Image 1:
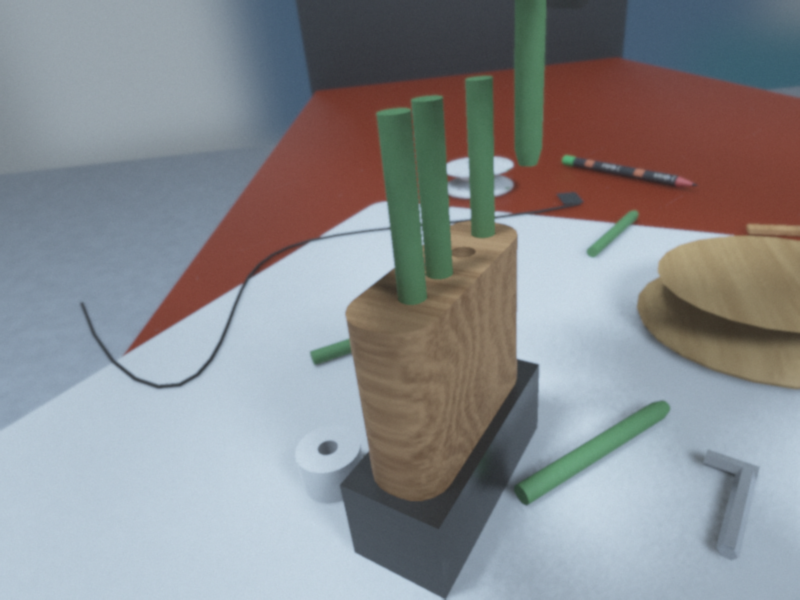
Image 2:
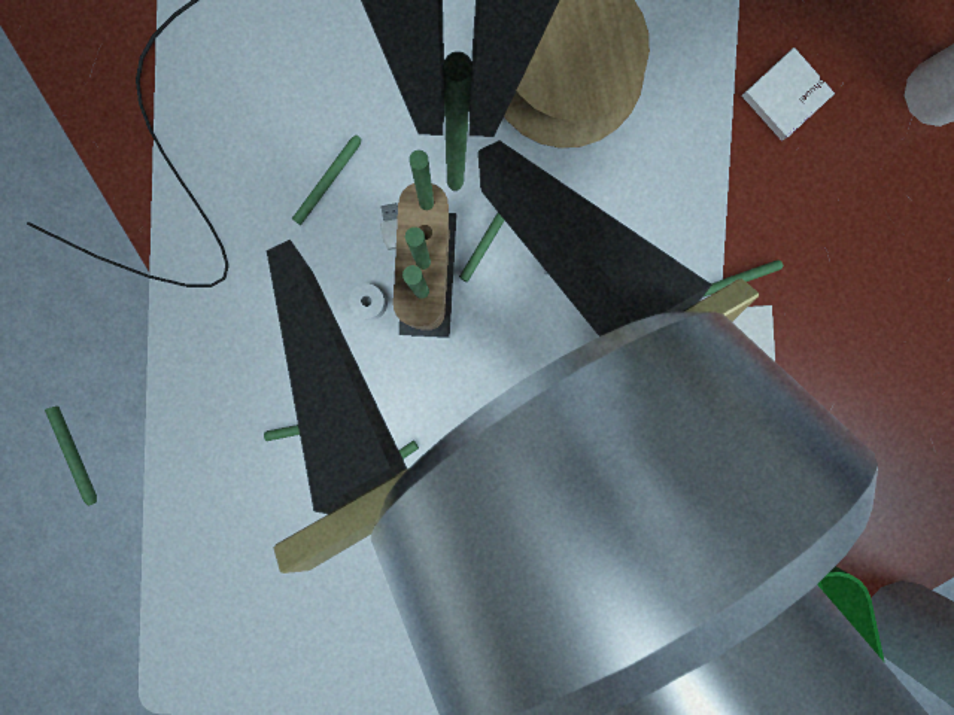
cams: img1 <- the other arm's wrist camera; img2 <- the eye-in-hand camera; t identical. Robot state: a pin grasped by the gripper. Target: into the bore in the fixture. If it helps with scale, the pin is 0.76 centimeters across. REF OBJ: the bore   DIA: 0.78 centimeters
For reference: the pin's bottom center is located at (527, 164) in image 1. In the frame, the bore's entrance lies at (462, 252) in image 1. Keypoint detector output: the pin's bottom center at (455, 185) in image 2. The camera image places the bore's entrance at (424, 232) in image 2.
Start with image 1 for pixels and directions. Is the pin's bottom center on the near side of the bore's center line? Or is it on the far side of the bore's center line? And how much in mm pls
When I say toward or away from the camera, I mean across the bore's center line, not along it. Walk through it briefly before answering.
Image 1: bottom at (527, 164), bore at (462, 252)
Image 2: bottom at (455, 185), bore at (424, 232)
Let g be the gap along the axis, d the offset away from image 1's camera, and s the offset to the right in image 1
s ≈ 19.1 mm
In image 1 it looks 24.0 mm out along the axis: 0.91 g + 0.41 d - 0.03 s = 24.0
In image 2 it looks 16.4 mm out along the axis: 0.28 g + 0.95 d + 0.11 s = 16.4
Solving: g = 23.3 mm, d = 8.2 mm
Answer: 8.2 mm to the far side
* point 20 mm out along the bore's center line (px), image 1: (459, 187)
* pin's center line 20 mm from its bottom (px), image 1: (529, 89)
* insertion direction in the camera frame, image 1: [0.10, 0.87, 0.48]
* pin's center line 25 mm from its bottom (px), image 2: (455, 159)
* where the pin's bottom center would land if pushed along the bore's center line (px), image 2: (454, 204)
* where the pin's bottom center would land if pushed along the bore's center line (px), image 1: (526, 238)

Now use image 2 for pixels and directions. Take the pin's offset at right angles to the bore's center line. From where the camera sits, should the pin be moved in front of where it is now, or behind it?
in front

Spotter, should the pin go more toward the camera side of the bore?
Yes
